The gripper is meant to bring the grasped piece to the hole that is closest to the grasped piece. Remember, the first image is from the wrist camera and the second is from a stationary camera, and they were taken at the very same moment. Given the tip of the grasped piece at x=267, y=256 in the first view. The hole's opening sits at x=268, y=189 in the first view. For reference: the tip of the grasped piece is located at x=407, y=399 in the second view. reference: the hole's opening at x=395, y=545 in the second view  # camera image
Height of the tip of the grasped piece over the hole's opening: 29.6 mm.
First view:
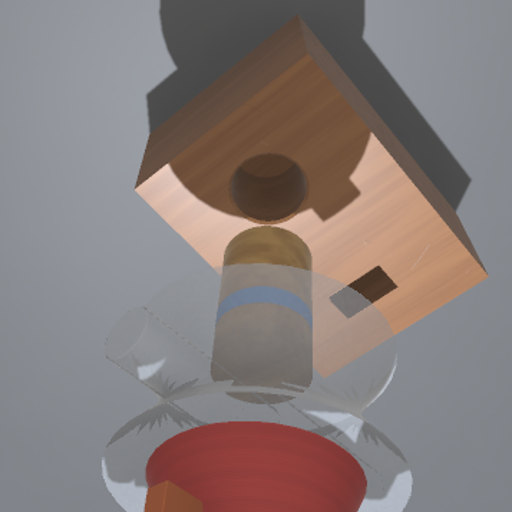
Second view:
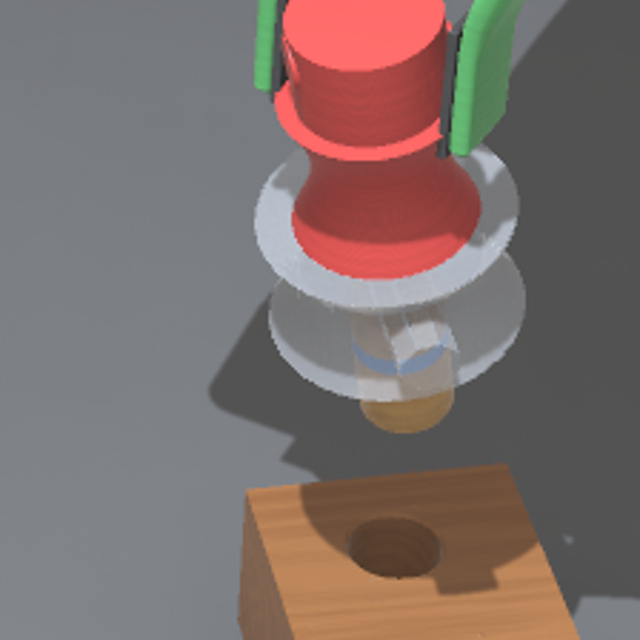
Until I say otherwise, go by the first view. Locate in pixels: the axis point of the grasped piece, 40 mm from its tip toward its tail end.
x=256, y=462
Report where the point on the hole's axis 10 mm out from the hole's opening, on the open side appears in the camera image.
x=270, y=212
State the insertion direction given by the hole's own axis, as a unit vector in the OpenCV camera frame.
[0.00, -0.47, 0.88]
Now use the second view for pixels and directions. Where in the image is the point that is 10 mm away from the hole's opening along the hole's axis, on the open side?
x=399, y=499
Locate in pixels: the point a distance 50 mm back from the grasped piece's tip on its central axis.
x=382, y=180
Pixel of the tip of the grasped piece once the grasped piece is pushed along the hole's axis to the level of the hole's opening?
x=394, y=536
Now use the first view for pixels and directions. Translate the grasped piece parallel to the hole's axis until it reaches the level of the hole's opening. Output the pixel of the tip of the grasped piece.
x=263, y=181
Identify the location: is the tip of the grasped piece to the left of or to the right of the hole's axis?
Left
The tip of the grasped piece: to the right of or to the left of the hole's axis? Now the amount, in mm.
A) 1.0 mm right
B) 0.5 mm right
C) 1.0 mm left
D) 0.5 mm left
C
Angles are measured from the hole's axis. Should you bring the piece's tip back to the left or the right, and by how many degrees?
The left, 5°
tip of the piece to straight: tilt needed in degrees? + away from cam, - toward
+12°
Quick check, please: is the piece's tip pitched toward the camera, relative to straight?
Yes
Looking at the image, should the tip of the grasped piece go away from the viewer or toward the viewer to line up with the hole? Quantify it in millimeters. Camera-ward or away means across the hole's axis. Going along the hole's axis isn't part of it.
Away, 2.0 mm
